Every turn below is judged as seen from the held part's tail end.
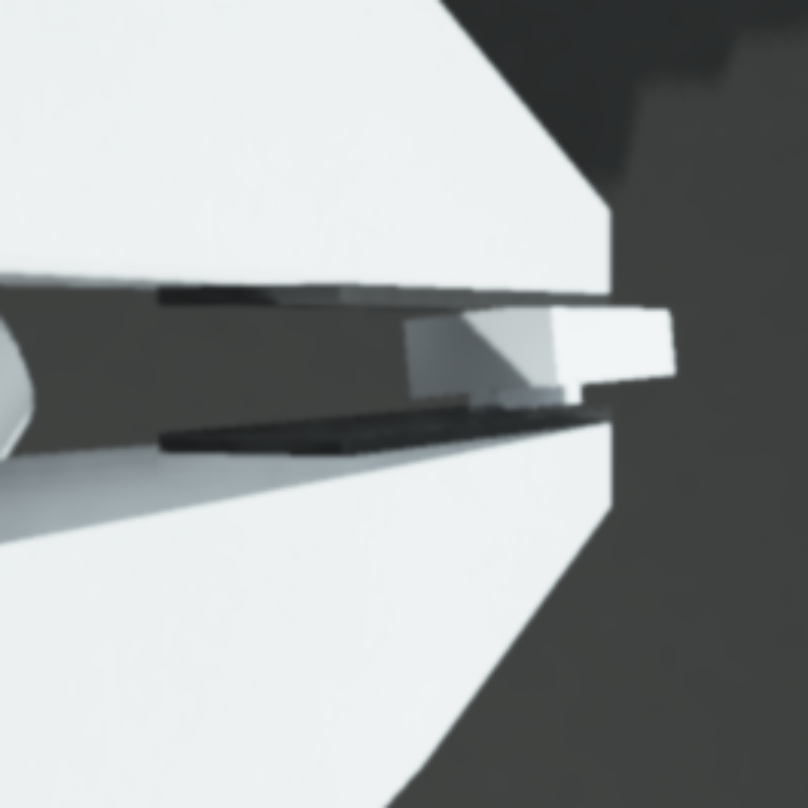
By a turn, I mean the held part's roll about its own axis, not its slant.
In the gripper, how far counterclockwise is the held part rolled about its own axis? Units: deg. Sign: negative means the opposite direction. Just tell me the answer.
6

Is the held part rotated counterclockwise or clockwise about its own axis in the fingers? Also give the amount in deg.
6 degrees counterclockwise

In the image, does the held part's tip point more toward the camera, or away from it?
Away
